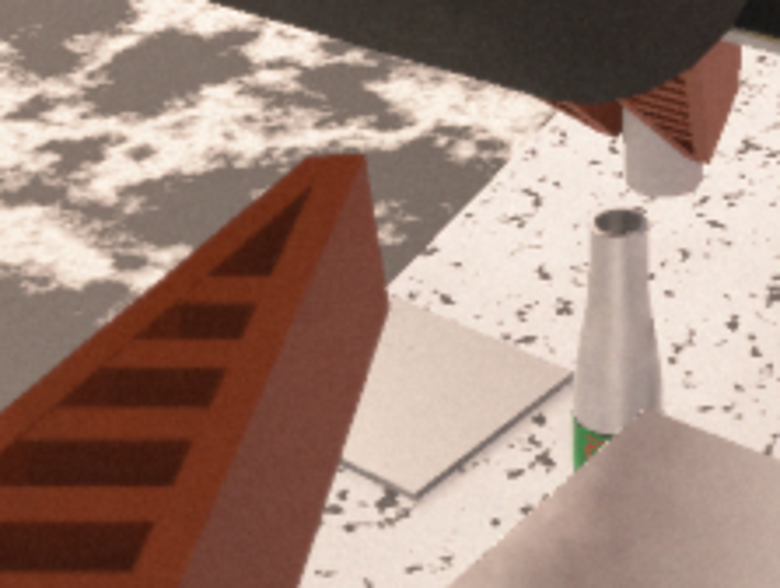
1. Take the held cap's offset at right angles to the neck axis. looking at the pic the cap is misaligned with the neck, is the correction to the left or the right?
to the left

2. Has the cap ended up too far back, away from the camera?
Yes
